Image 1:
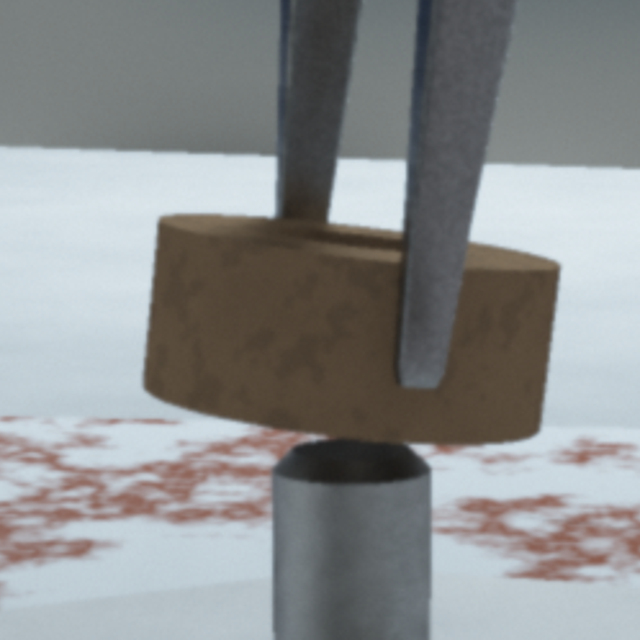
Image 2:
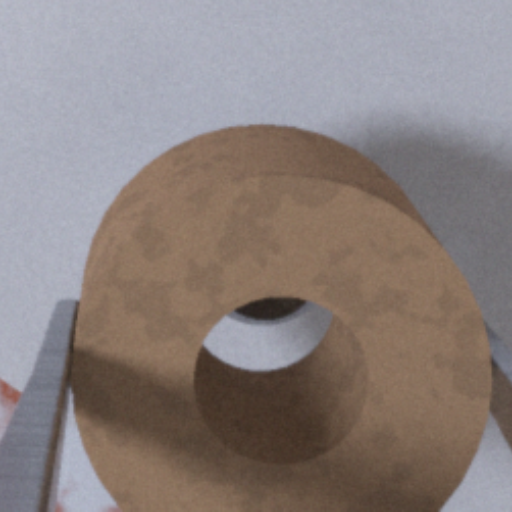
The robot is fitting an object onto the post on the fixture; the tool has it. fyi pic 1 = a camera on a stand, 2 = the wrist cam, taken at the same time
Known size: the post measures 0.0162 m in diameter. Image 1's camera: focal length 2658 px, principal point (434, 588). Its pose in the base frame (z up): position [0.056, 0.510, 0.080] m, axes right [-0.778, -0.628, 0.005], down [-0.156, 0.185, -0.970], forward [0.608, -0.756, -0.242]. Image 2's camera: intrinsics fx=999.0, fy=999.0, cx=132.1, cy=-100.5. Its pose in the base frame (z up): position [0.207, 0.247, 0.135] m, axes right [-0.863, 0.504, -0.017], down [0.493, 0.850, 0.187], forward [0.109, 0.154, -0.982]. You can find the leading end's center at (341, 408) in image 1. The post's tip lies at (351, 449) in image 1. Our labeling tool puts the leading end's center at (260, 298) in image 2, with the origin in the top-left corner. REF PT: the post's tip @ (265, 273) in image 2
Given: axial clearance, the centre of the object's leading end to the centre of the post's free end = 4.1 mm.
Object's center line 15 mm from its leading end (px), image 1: (358, 259)
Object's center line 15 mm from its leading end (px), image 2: (278, 370)
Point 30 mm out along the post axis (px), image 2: (305, 464)
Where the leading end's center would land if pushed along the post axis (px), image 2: (256, 278)
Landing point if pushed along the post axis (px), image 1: (342, 447)

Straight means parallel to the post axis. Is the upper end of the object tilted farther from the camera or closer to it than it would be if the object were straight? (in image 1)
farther

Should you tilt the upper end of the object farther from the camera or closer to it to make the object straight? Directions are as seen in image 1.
closer

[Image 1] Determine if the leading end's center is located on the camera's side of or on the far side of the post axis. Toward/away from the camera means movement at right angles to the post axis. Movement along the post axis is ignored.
Far side

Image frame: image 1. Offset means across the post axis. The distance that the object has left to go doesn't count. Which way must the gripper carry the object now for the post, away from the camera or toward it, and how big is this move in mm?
Toward the camera, 0.8 mm.

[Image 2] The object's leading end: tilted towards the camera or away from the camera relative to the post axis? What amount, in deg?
Away, 6.6°

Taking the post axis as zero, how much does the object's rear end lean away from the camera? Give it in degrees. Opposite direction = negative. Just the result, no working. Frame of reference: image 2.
-6.6
